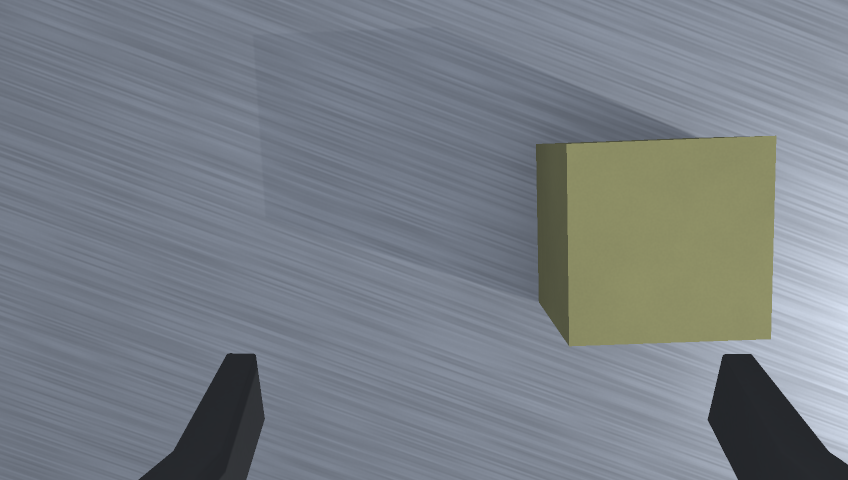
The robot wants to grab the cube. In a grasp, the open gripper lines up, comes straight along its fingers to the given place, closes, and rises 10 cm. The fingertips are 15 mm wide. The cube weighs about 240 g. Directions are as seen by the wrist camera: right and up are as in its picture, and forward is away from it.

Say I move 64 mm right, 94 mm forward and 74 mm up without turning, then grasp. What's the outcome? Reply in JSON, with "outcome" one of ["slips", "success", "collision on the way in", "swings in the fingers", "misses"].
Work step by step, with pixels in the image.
Open fingertips: [539, 85] and [799, 84]
Their height above the table: 63 mm
Way in: clear.
Between the pads: nothing. They close 7 mm to the side of it.
Answer: {"outcome": "misses"}
